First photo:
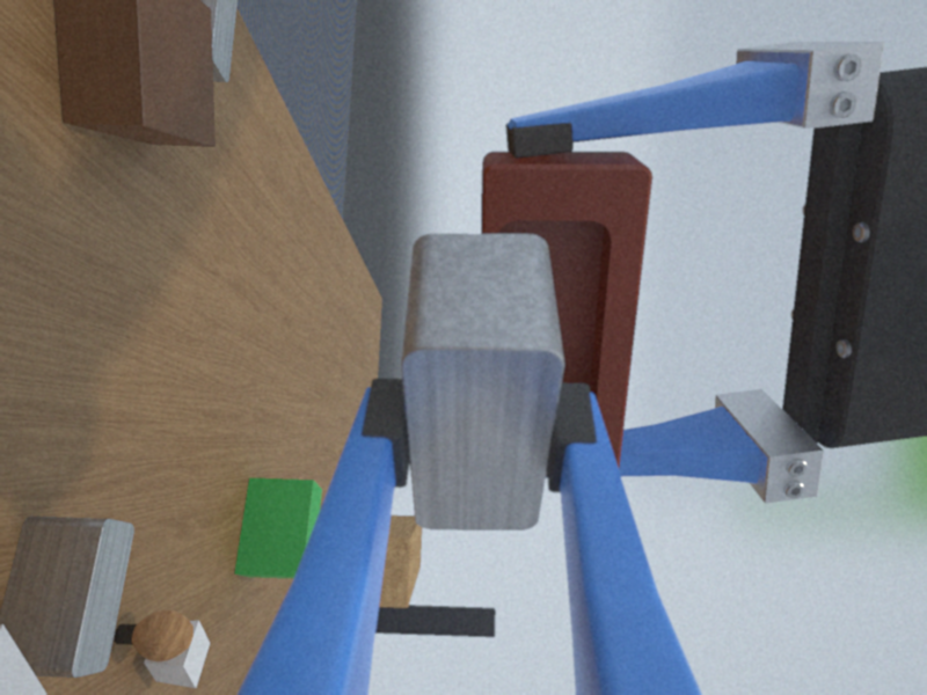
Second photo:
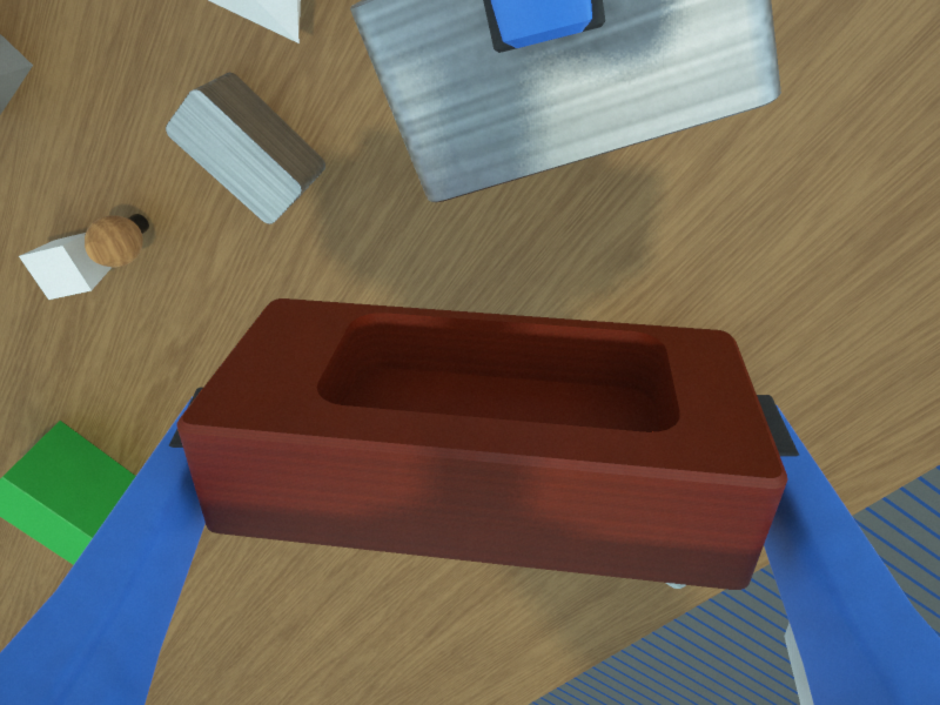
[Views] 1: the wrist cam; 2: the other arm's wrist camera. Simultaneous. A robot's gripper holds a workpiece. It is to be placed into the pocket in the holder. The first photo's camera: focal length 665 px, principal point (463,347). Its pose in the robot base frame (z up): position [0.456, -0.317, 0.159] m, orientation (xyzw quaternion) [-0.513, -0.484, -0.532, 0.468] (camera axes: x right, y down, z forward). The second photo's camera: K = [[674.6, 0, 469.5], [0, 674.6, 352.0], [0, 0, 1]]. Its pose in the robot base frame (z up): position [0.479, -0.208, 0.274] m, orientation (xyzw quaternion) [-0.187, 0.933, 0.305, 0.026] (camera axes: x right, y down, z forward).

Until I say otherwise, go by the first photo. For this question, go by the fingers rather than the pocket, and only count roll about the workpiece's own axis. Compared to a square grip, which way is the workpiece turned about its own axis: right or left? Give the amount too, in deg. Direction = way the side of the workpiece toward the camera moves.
0°

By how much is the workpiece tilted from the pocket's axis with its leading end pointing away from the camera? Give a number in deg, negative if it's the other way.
-20

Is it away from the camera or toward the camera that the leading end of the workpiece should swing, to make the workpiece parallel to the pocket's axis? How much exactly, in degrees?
Away, 20°

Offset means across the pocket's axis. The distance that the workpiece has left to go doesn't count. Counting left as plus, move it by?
-16.7 mm

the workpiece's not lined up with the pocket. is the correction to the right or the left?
to the right

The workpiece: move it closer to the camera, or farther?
Farther

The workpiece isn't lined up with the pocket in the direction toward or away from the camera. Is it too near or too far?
Too near

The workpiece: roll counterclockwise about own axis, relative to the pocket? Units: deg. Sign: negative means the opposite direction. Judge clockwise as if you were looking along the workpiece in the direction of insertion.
-1
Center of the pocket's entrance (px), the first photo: (548,327)
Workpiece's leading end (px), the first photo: (477,338)
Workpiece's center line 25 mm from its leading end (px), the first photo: (479,433)
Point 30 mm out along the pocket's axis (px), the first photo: (559,380)
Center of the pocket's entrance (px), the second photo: (499,365)
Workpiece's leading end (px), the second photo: (590,132)
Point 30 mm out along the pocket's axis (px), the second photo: (506,193)
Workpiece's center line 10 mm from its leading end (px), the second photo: (574,69)
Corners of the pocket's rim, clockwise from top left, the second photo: (356,310), (663,333), (685,435), (307,402)
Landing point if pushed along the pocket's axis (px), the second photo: (570,316)
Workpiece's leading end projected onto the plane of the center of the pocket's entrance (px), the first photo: (479,284)

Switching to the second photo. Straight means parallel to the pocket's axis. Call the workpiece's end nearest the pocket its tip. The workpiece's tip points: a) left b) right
b

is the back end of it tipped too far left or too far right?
left
